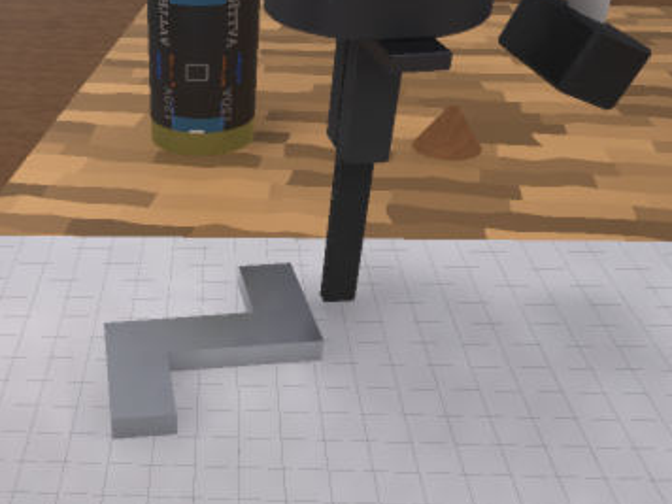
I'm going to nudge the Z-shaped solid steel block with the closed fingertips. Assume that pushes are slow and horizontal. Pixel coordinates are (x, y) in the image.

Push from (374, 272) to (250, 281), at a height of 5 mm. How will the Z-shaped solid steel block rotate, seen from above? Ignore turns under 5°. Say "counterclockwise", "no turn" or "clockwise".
counterclockwise
